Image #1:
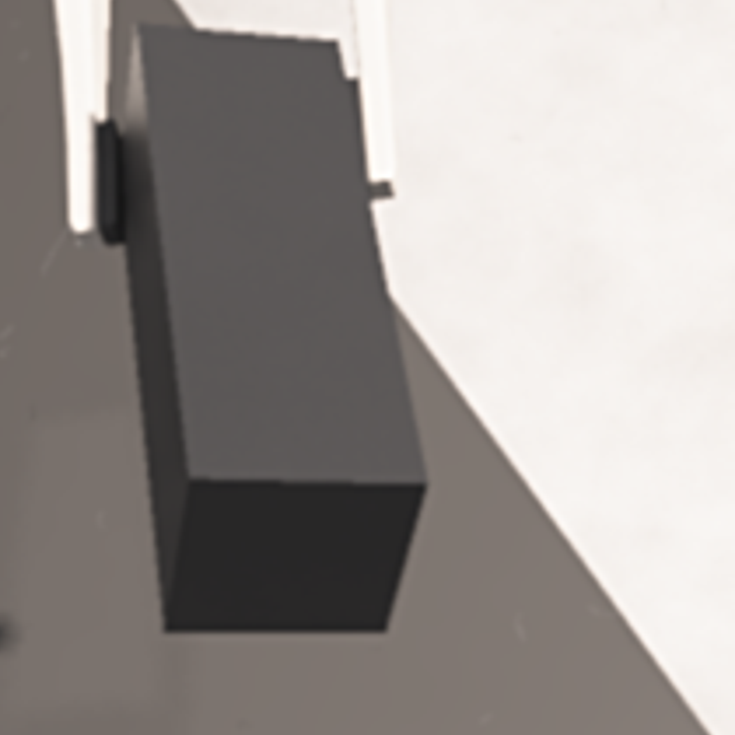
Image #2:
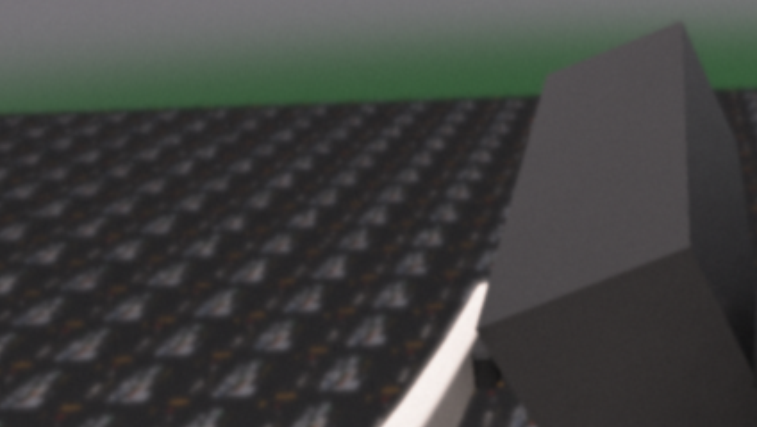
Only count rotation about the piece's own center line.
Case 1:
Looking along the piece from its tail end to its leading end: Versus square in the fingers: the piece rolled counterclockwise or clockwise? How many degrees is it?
counterclockwise, 21°
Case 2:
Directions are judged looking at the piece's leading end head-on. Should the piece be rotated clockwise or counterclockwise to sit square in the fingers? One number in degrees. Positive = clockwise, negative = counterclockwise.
-21
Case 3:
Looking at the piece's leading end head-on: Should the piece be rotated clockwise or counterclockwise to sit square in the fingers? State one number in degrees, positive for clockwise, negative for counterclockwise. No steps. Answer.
-21
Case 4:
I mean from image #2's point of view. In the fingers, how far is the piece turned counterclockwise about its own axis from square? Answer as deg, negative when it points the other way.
21
